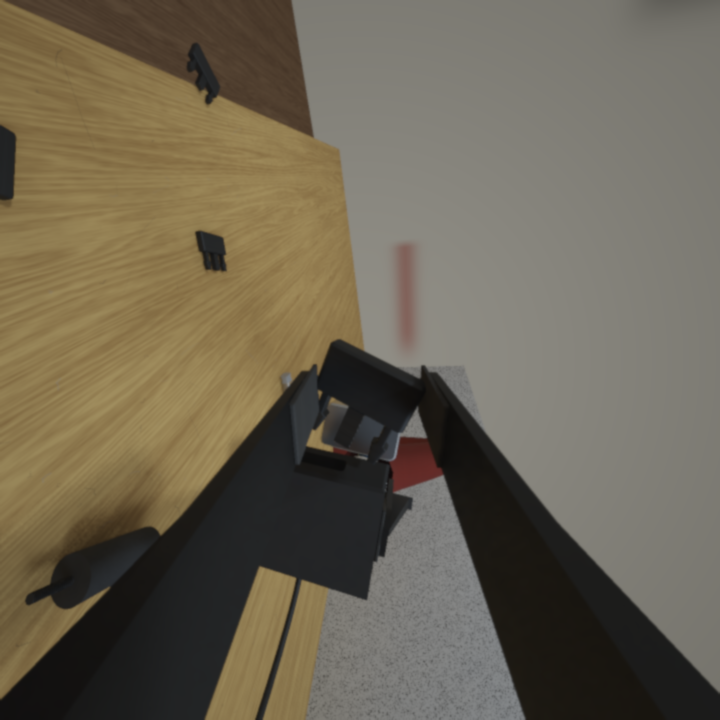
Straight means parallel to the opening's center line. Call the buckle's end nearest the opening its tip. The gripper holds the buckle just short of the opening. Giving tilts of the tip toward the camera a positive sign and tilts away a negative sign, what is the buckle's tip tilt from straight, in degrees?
-4.9°
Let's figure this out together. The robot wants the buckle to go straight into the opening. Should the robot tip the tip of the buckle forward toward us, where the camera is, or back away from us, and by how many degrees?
Forward toward us, 4.9 degrees.
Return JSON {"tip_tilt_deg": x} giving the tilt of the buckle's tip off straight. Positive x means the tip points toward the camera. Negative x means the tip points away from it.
{"tip_tilt_deg": -4.9}
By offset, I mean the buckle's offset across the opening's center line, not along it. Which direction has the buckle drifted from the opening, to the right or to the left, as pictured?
It has drifted to the right.
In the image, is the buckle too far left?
No
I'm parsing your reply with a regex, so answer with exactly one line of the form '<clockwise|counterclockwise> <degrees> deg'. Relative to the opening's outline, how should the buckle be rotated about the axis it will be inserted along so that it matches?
counterclockwise 6.0 deg
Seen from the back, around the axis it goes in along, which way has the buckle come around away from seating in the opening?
Clockwise
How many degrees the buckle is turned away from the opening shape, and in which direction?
6.0° clockwise
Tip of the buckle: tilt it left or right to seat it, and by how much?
Right by 15.5°
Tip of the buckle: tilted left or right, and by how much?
Left by 15.5°
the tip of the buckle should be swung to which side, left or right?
right
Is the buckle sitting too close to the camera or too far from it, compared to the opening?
Too close
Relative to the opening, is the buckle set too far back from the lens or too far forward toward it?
Too far forward toward the lens, 1.5 mm.
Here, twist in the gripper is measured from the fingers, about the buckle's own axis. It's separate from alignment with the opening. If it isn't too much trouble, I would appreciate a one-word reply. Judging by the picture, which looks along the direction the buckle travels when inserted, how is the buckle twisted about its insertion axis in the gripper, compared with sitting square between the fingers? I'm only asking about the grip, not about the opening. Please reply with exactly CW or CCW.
CW
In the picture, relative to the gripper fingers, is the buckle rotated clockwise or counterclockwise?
It's rotated clockwise.
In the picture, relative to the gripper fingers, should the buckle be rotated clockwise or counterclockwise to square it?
It should be rotated counterclockwise.
